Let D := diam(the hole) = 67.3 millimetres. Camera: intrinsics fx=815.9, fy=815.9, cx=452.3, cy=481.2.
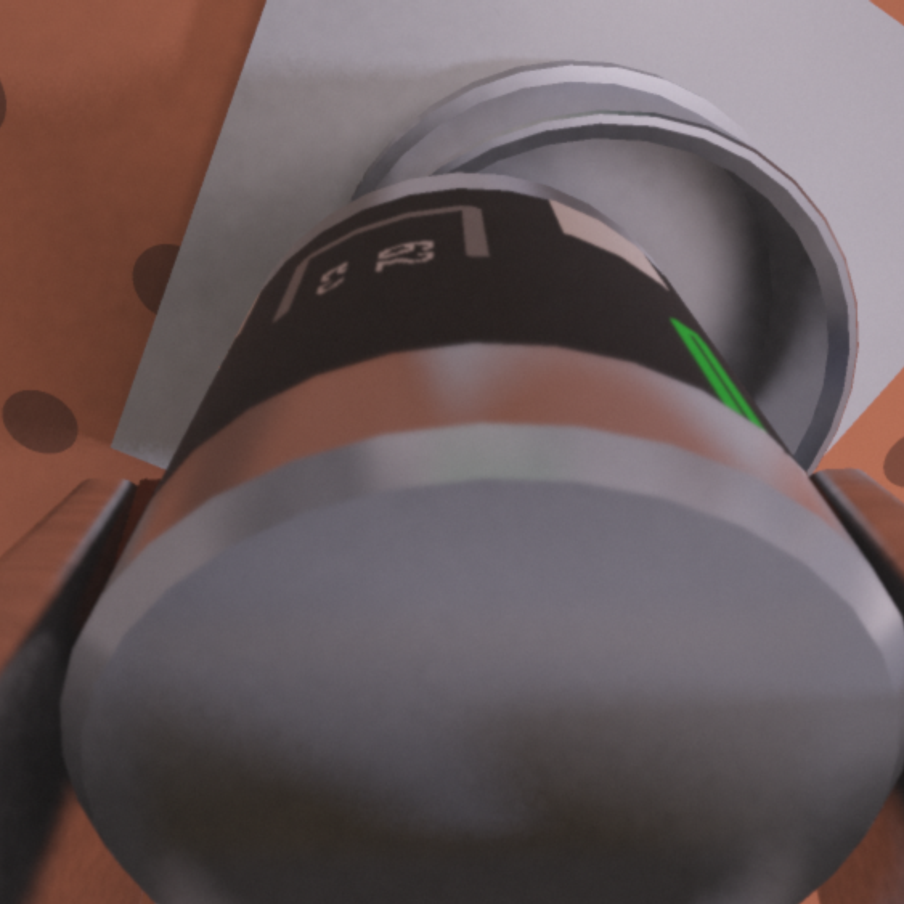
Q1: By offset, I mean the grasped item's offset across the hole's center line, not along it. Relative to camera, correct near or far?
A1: Far
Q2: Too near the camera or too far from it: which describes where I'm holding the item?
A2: Too near the camera.
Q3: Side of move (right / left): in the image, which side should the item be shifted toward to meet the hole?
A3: Right
